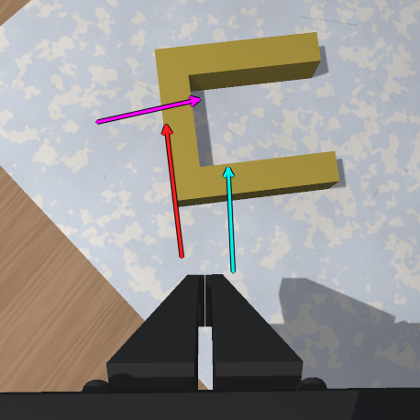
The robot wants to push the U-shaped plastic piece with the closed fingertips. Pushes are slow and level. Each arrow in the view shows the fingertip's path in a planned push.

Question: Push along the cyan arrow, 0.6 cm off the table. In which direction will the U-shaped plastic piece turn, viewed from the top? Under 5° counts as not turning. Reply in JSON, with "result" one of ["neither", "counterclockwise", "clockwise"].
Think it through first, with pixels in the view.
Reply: The push goes from (233, 271) to (228, 168).
In the view, it goes mostly up.
The center of mass is at (230, 123).
The push's line passes through the center of mass.
Pushing up, through the center of mass, slides it with almost no turn.
Answer: {"result": "neither"}
